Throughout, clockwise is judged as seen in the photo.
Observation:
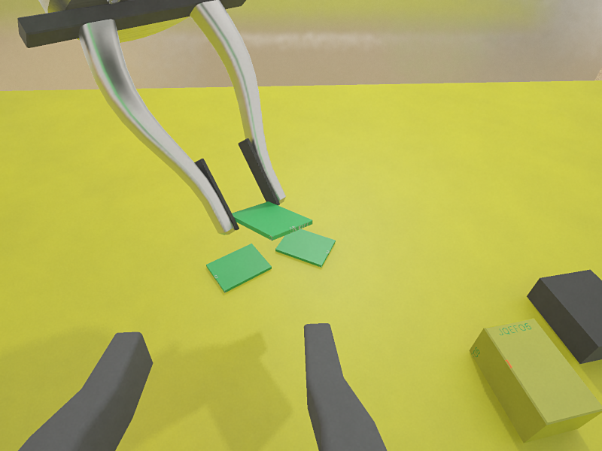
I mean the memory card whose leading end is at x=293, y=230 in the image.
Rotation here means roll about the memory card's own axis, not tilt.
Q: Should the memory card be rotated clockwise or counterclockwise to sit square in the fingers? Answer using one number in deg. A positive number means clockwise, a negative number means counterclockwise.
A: -12
